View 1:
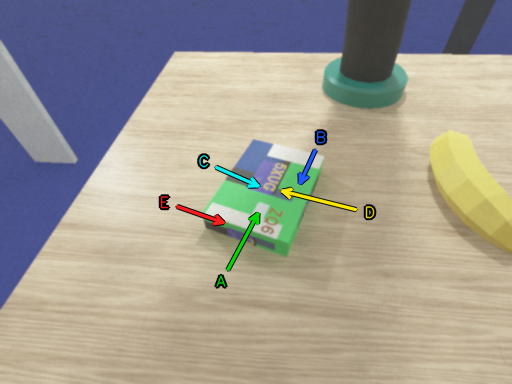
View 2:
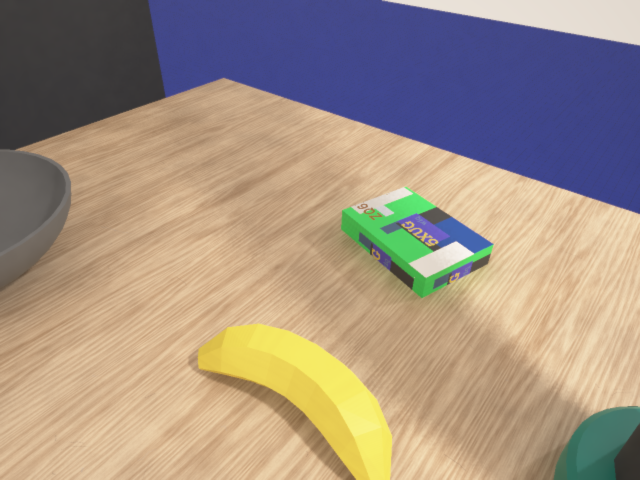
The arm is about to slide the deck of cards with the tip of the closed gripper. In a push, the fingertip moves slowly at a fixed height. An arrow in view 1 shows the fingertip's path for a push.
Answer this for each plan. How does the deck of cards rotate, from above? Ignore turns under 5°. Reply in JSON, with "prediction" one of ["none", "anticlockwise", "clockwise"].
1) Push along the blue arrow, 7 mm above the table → {"prediction": "clockwise"}
